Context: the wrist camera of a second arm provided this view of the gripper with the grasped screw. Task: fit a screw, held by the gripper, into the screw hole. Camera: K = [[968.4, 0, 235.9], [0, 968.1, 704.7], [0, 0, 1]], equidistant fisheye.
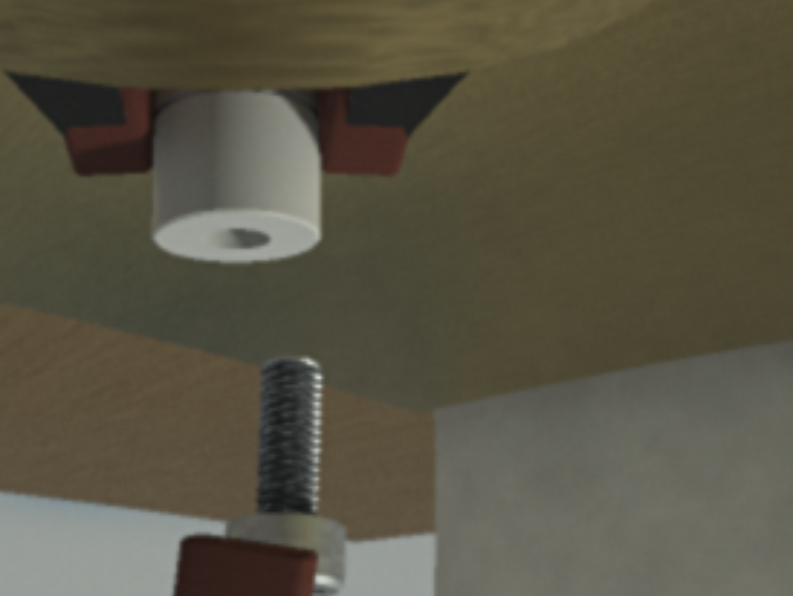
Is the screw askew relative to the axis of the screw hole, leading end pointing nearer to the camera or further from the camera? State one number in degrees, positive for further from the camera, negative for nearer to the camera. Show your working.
If it were straight, the screw would be seen about 80° from end-on
It's seen about 66° from end-on
Its tail end leans 80 - 66 = 14° nearer to the camera, so its leading end points further from the camera
Answer: 14
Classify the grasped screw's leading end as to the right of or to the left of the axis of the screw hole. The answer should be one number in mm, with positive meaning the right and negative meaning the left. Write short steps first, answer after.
Leading end at (291, 366), screw hole at (236, 239)
Gap along the axis ≈ 16.3 mm
Pushed straight in, it lands at (290, 250)
Its miss has a component of 54.0 px to the right
Scale that way ≈ 7.68 px/mm
Offset = 54.0 / 7.68 = 7.0 mm
Answer: 7.0
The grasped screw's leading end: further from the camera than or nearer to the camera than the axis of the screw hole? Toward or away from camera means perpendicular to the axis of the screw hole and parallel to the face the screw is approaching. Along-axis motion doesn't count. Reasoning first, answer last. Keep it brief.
Leading end at (291, 366), screw hole at (236, 239)
Gap along the axis ≈ 16.3 mm
Pushed straight in, it lands at (290, 250)
Its miss has a component of 10.6 px further from the camera
Scale that way ≈ 2.22 px/mm
Offset = 10.6 / 2.22 = 4.8 mm
Answer: Further
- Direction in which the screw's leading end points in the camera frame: [0.04, -1.00, 0.06]
